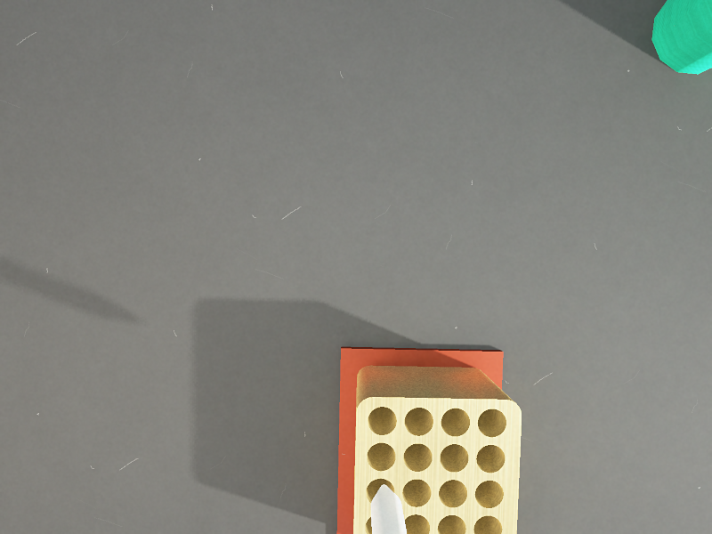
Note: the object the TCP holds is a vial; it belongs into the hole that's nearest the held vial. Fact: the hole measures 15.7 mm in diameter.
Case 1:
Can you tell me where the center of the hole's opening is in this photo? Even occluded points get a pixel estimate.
(381, 456)
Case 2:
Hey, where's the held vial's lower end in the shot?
(384, 488)
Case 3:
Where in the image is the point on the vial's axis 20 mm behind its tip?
(387, 520)
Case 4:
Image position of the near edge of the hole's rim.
(379, 442)
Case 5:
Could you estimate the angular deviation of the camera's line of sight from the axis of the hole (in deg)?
31°
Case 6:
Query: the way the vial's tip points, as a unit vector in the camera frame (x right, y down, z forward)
[-0.01, -0.04, 1.00]
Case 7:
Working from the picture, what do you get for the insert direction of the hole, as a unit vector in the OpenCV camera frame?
[-0.01, -0.04, 1.00]
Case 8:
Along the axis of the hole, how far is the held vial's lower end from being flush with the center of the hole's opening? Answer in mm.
24.0 mm
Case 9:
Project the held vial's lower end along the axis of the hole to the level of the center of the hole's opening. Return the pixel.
(380, 458)
